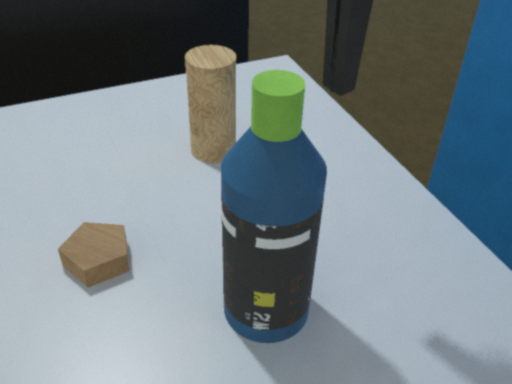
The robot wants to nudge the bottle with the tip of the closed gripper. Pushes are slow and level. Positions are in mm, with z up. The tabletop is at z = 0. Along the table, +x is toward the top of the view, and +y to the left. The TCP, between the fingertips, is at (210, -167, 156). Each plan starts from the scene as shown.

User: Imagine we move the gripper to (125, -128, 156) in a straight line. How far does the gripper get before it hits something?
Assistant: About 43 mm

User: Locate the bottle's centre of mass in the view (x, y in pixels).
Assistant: (270, 232)

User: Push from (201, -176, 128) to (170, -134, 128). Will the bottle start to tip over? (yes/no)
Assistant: yes

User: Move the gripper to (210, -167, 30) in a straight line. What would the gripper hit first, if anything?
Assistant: Nothing

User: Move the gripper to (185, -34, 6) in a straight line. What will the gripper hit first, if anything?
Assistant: The bottle
